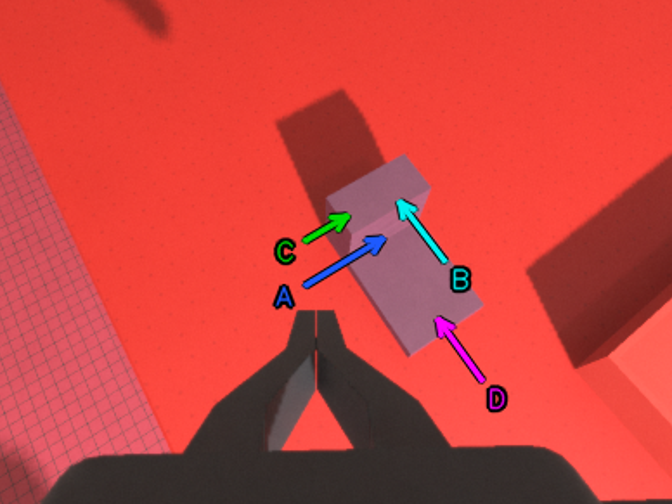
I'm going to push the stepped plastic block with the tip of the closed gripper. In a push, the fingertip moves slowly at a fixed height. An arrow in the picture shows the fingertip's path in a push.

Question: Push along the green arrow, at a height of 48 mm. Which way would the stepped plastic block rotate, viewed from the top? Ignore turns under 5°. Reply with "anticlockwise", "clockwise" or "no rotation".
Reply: clockwise
